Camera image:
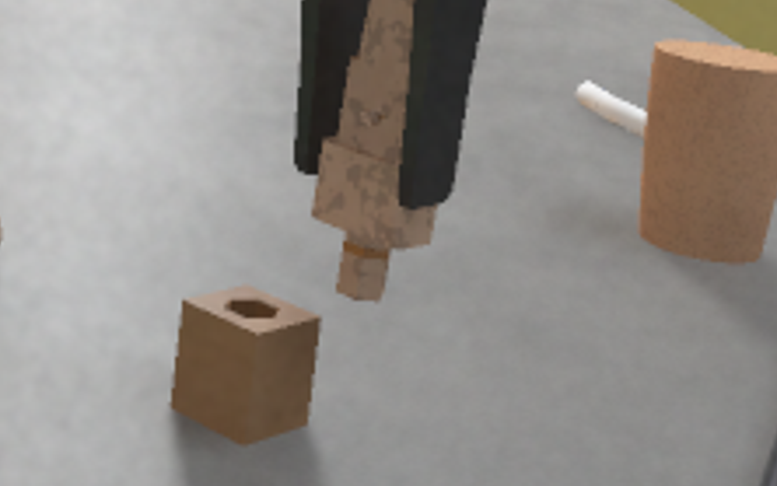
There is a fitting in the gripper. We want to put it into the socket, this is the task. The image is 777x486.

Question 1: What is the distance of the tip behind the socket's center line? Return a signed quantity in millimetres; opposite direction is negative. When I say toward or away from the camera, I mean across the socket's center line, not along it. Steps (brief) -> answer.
Tip at (359, 293), socket at (251, 308)
Gap along the axis ≈ 1.5 mm
Pushed straight in, it lands at (358, 304)
Its miss has a component of 18.9 px away from the viewer
Scale that way ≈ 2.73 px/mm
Offset = 18.9 / 2.73 = 6.9 mm
So: 6.9
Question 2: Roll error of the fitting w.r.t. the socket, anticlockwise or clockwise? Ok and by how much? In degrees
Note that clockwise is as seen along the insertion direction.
Unclear from this view: probably between 25° clockwise and 7° anticlockwise. I'd look again from closer, or from another side.
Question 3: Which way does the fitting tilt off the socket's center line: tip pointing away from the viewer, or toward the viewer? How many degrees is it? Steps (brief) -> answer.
If it were straight, the fitting would be seen about 72° from end-on
It's seen about 72° from end-on
Its tail end leans 72 - 72 = 0°
So: 0°
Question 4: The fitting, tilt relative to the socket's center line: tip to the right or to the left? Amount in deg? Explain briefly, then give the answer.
Tip at (359, 293)
30 mm back along its center line: (398, 58)
If it were straight, that would be at (390, 57)
The difference has a component of 8.9 px to the right
At about 8.23 px/mm, that's 8.9 / 8.23 = 1.1 mm
Its tail end leans asin(1.1 / 30) = 2° that way, so its tip points to the left
So: 2° left
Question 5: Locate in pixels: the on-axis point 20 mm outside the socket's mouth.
(271, 147)
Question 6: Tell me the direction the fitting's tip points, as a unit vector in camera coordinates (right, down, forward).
[-0.15, 0.98, 0.10]
